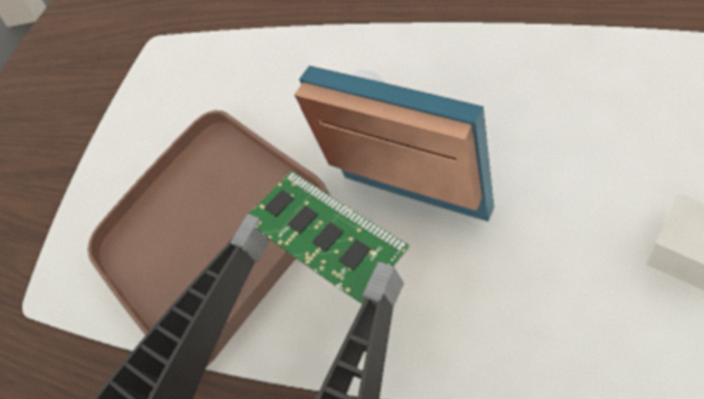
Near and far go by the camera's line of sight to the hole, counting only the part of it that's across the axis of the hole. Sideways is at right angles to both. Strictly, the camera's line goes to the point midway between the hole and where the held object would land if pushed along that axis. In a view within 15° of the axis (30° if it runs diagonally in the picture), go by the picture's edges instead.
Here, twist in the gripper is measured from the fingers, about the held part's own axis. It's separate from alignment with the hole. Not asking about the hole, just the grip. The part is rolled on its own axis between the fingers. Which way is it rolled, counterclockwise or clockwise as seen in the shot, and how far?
Clockwise, 8°
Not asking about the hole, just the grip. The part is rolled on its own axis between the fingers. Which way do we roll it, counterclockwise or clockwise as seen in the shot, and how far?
Counterclockwise, 8°
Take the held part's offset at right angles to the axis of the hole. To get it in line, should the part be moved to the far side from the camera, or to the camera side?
To the camera side, 11.4 mm.
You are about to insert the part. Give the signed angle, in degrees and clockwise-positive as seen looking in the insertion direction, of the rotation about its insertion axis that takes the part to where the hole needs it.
-4°
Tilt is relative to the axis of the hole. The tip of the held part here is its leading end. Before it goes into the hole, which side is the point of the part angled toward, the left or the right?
It's angled toward the right.
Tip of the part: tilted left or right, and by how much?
Right by 13°
